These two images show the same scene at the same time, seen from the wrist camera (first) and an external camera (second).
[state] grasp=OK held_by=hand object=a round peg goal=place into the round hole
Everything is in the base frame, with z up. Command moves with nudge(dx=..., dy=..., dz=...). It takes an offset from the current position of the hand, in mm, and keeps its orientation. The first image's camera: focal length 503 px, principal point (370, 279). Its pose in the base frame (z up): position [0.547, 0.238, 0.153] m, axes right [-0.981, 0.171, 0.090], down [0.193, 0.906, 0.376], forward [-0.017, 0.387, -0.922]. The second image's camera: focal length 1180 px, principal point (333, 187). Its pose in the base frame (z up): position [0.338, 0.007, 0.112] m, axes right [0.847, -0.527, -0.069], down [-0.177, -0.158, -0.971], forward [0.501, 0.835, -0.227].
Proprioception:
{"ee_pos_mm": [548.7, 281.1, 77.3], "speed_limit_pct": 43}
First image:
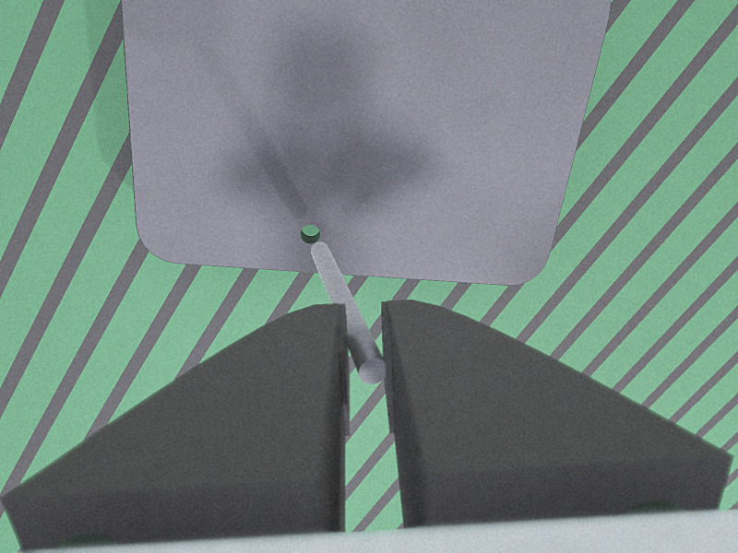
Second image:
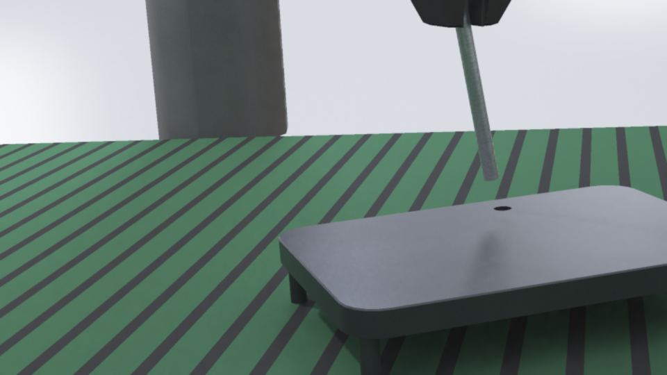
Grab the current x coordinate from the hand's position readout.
548.7 mm
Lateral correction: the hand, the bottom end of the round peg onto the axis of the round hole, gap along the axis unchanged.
nudge(dx=2.3, dy=-1.9, dz=0.0)
